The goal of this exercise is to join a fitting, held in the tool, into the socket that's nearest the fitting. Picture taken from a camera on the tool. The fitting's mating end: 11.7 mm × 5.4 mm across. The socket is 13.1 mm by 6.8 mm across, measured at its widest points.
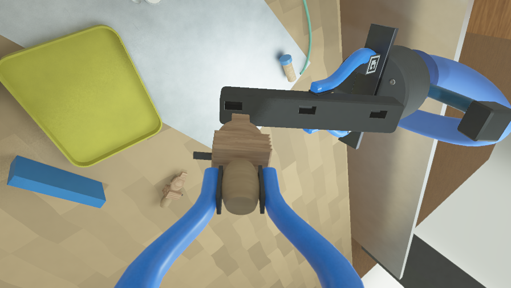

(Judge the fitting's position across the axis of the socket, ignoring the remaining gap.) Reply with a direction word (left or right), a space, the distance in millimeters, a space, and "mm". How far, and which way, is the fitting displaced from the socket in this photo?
right 5 mm
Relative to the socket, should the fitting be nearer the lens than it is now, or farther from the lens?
Farther
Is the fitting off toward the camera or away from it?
toward
